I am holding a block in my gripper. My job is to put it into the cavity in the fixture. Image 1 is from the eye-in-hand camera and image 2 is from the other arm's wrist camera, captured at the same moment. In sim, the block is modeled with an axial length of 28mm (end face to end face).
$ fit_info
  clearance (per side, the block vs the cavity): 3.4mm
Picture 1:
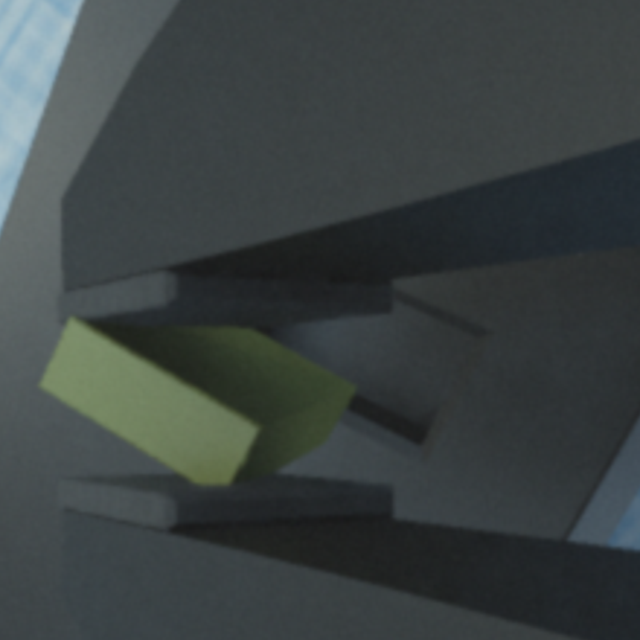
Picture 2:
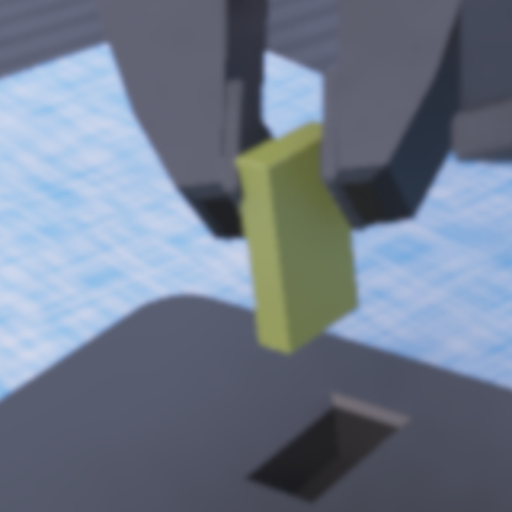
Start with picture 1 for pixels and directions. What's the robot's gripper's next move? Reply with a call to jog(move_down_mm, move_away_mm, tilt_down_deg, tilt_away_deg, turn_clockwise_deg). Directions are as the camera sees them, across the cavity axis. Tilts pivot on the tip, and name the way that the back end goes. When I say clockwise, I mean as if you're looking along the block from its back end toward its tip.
jog(-0.2, -1.8, 0, 2, -3)
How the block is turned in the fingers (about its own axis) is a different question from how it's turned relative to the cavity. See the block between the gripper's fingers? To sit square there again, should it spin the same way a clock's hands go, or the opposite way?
It should spin the opposite way to a clock's hands, by 30°.
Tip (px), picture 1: x=265, y=371
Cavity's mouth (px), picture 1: x=346, y=347
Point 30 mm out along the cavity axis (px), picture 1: x=250, y=374
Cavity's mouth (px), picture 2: x=322, y=445
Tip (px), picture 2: x=310, y=326
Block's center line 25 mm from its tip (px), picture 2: x=291, y=159
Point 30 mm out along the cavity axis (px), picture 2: x=302, y=264
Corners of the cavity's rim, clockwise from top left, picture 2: x=242, y=471, x=333, y=398, x=399, y=420, x=311, y=496
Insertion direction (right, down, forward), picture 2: [0.07, 0.85, 0.53]
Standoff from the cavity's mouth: 21.2 mm
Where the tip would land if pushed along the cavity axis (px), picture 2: x=324, y=452
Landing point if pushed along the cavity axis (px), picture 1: x=330, y=353
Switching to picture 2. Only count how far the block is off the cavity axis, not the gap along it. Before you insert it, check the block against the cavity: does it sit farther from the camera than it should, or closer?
Closer
